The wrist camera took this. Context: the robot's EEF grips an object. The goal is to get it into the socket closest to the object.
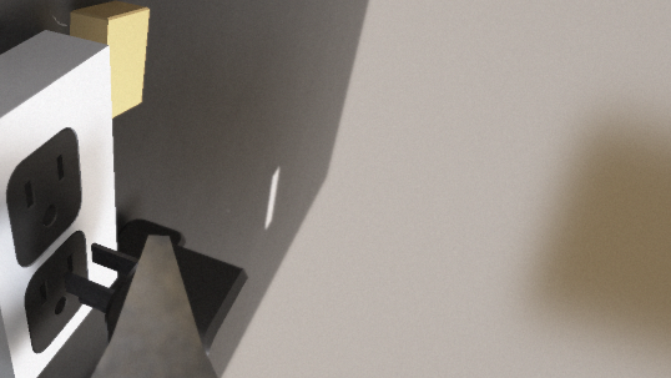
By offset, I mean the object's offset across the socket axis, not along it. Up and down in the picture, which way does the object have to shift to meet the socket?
Down

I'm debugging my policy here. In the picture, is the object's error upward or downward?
Upward

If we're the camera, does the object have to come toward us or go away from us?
away from us

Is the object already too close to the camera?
Yes

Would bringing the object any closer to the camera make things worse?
Yes
